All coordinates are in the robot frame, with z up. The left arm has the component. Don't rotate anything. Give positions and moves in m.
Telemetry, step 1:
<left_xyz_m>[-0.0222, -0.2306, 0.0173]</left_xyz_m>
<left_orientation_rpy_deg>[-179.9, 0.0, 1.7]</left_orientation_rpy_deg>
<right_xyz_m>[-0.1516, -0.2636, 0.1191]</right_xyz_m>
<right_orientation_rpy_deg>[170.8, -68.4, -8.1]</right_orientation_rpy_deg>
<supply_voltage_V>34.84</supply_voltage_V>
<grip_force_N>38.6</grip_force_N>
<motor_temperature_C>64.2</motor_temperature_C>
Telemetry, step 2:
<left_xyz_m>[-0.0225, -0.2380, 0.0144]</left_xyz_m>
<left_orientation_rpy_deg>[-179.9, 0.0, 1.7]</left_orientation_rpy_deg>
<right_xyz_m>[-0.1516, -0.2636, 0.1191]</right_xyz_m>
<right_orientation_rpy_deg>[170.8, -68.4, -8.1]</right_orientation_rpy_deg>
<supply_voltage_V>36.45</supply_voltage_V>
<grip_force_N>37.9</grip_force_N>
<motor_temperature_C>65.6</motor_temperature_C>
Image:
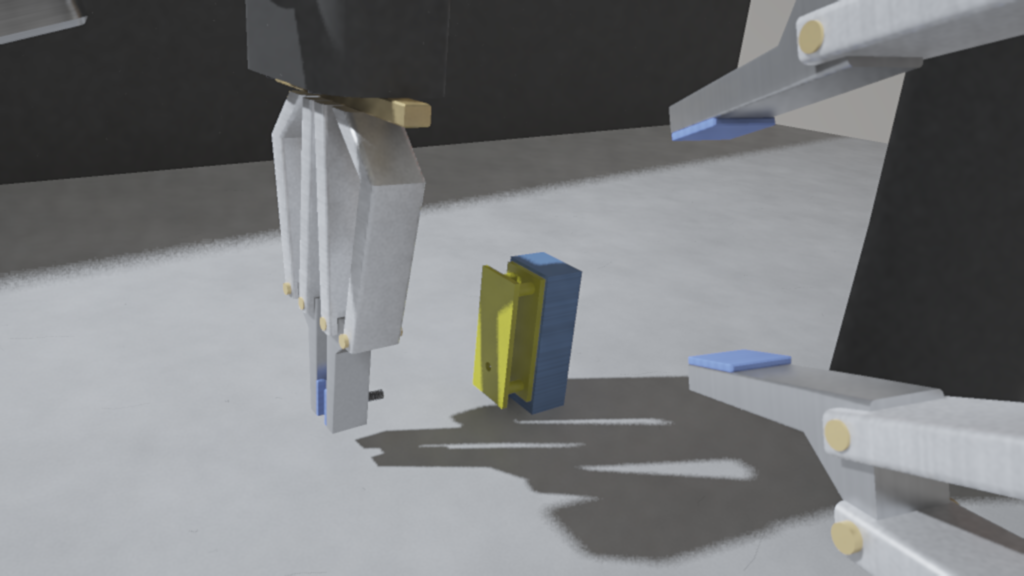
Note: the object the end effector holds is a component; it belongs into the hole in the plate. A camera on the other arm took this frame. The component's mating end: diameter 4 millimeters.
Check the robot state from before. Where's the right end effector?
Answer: [-0.1516, -0.2636, 0.1191]

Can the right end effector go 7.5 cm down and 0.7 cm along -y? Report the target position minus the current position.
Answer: [0.0000, -0.0070, -0.0750]
